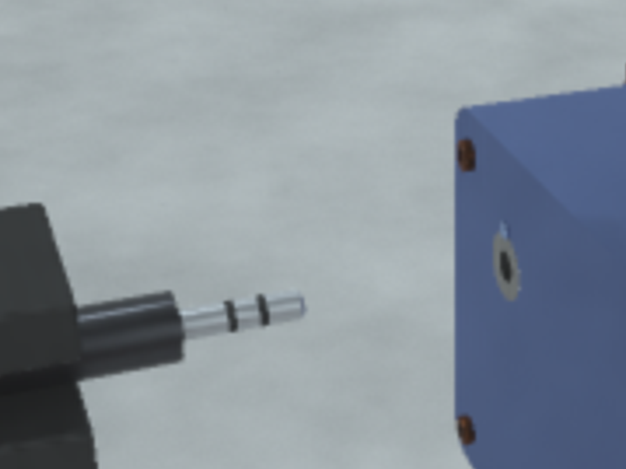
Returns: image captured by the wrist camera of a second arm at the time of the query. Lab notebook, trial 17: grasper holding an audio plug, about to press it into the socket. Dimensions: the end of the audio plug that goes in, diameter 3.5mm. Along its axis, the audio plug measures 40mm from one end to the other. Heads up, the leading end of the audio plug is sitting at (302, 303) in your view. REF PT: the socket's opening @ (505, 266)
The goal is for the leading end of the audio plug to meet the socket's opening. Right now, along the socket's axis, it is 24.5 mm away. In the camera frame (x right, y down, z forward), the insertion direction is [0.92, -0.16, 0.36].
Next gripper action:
It's lined up and straight, so slide it straight in.

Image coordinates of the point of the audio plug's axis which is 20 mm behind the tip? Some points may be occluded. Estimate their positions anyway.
(120, 336)

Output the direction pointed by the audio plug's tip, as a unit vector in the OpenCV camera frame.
[0.92, -0.16, 0.36]

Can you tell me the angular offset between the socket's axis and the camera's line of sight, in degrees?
70.3°

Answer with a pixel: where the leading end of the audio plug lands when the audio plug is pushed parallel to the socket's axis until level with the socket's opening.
(505, 266)

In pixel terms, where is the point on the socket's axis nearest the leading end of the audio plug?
(302, 303)
